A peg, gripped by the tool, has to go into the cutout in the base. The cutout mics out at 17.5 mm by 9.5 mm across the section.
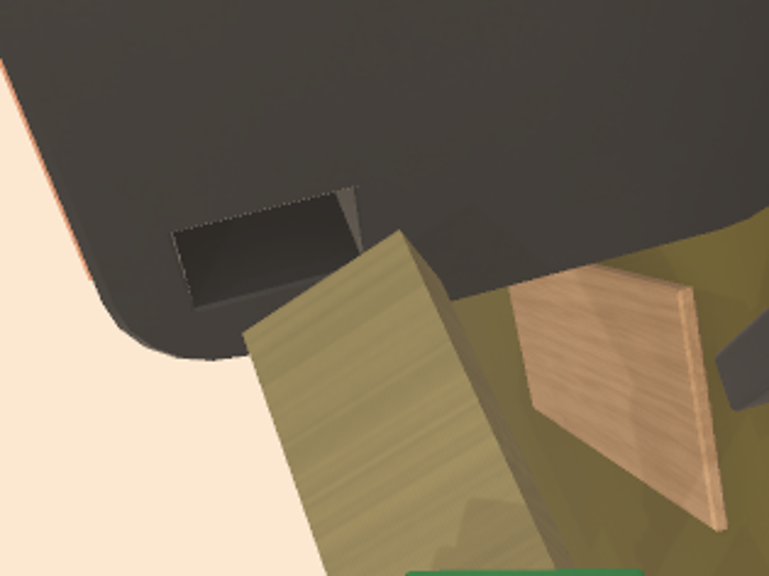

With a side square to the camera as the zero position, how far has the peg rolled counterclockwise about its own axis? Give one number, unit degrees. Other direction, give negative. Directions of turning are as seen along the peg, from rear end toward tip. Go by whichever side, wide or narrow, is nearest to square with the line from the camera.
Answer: 16
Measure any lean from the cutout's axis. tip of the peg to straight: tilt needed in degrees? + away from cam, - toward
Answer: +3°
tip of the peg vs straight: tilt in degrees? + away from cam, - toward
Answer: -3°
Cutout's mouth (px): (273, 251)
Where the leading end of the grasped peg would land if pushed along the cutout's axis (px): (292, 176)
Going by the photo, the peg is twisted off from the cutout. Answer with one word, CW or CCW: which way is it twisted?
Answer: CCW
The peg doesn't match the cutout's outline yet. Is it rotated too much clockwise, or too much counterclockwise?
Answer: It's rotated too much counterclockwise.
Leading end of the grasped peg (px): (339, 298)
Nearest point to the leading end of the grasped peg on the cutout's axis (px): (316, 372)
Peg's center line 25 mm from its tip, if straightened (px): (429, 528)
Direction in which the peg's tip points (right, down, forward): [-0.34, -0.82, 0.46]
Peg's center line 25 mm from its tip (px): (436, 535)
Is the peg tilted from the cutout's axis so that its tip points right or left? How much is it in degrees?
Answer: Left, 1 degree
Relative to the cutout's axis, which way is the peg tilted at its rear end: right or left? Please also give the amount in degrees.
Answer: Right, 1 degree
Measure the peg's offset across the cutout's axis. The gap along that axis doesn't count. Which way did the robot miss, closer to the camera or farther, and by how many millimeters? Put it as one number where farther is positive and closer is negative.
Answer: -7.5 mm
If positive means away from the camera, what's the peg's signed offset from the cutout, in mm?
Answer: -7.5 mm
